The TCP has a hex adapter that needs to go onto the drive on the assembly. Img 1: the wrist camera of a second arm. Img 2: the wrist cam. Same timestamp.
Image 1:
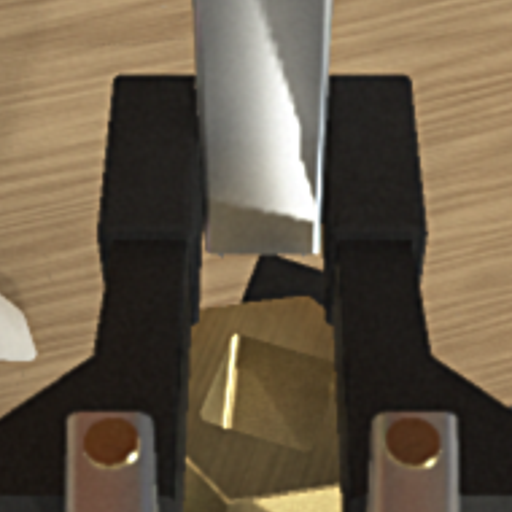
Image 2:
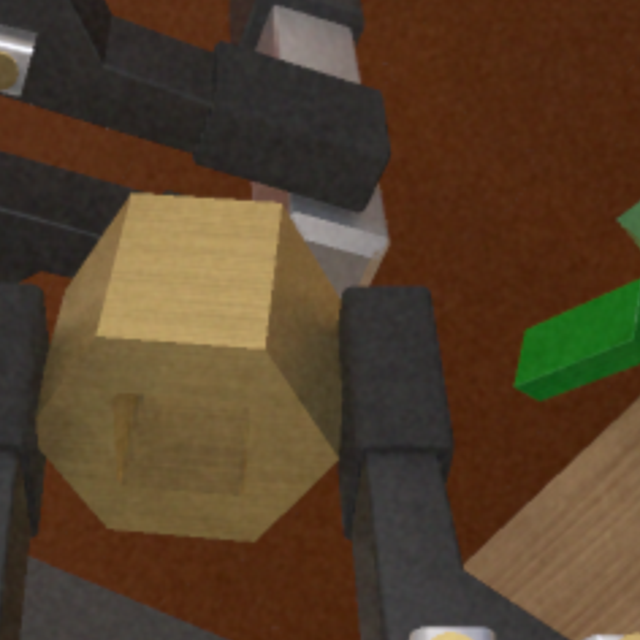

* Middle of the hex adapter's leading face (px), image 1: [271, 390]
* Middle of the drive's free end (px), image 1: [262, 220]
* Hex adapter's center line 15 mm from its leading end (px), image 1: [260, 466]
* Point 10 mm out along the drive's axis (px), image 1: [262, 273]
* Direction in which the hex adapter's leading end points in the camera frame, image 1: [0.08, -0.71, -0.70]
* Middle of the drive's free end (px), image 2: [323, 277]
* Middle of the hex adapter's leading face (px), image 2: [205, 298]
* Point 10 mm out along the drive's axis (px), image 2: [329, 328]
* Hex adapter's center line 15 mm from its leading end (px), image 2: [189, 390]
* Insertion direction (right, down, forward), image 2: [0.01, -0.67, 0.74]
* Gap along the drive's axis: 11.8 mm
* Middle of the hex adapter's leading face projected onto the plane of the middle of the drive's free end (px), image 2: [205, 237]
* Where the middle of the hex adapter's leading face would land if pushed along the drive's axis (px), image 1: [271, 331]

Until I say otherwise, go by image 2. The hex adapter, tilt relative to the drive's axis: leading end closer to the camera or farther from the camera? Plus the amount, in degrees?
2° closer

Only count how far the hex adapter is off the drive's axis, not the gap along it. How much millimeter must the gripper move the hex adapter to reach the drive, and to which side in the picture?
13.6 mm to the right

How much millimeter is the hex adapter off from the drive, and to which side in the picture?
13.6 mm to the left

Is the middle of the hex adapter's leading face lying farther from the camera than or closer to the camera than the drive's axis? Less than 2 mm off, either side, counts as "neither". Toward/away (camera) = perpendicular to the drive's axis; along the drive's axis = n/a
Closer

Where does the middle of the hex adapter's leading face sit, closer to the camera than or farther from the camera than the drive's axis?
Closer

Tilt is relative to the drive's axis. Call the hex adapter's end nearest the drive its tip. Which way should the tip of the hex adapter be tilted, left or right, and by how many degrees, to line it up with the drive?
Left, 7 degrees

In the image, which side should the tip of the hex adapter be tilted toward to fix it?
Left

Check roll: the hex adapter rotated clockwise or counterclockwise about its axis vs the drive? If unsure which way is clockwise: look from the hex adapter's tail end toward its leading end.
Counterclockwise

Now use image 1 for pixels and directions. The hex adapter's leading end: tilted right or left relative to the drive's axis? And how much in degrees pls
5° right

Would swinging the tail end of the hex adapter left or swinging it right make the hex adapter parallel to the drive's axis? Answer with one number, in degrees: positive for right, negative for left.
5

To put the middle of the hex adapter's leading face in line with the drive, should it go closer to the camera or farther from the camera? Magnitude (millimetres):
15.2 mm farther

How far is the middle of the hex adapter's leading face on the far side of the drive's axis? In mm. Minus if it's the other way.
-15.2
